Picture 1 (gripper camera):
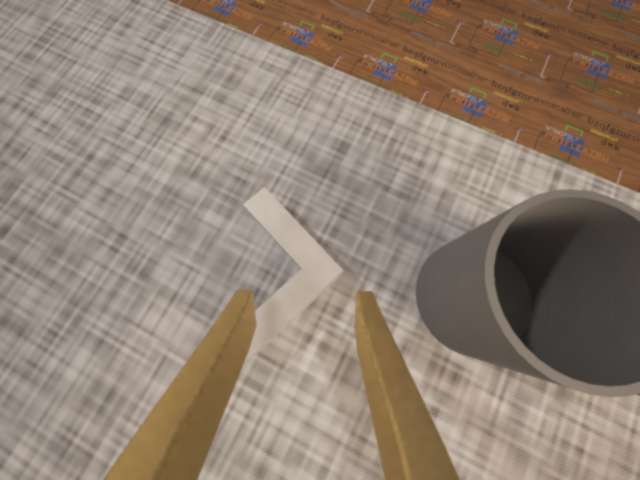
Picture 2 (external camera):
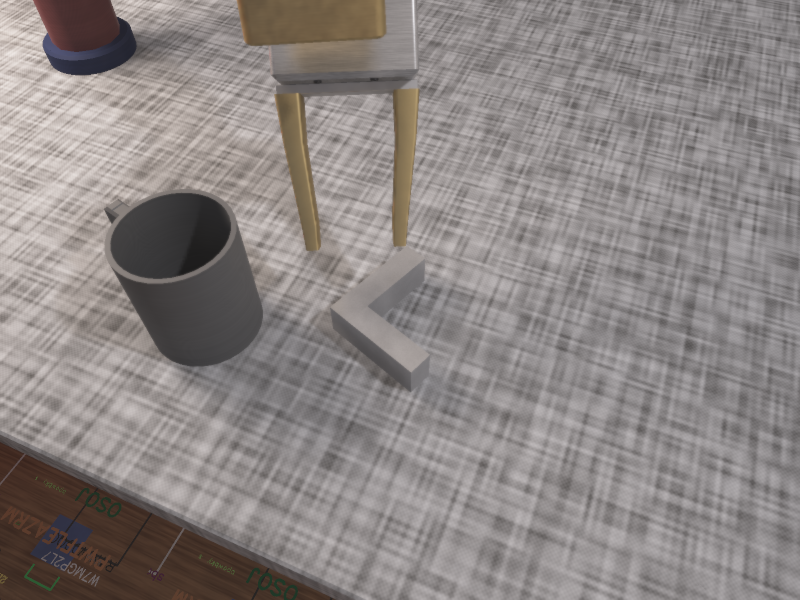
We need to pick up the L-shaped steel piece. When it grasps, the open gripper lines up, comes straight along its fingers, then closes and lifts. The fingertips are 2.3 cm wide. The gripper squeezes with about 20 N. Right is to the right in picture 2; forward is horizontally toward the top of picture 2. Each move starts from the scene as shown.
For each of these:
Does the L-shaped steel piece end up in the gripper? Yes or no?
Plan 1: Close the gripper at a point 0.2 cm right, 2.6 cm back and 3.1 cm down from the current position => No
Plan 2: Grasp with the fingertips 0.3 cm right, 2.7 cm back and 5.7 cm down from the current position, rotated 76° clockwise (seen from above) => No
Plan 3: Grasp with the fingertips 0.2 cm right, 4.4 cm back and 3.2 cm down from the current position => No
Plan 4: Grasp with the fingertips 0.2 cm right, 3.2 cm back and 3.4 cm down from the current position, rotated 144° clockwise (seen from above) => Yes
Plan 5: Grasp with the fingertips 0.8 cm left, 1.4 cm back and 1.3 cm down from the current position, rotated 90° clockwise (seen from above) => No
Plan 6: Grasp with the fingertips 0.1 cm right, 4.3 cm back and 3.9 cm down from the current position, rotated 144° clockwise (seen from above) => Yes
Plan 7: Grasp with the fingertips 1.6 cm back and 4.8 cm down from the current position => No
